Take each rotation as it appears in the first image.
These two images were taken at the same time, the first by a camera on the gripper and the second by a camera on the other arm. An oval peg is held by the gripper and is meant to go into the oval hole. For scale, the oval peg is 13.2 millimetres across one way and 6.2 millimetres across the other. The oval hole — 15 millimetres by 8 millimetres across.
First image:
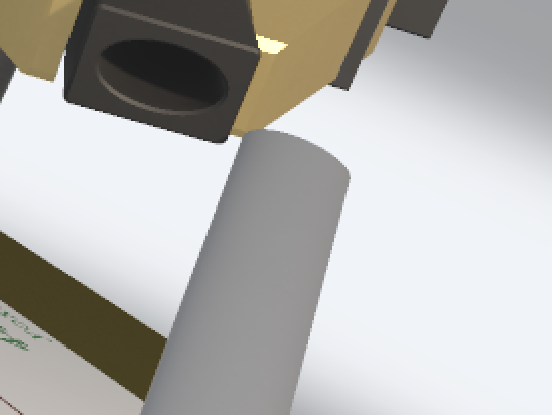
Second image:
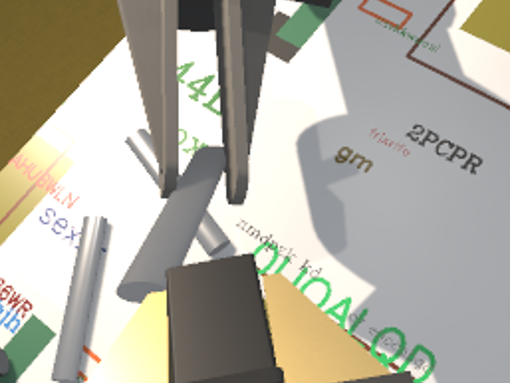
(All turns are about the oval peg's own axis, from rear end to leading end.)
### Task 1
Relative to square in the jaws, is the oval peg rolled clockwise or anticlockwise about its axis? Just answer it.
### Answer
Clockwise
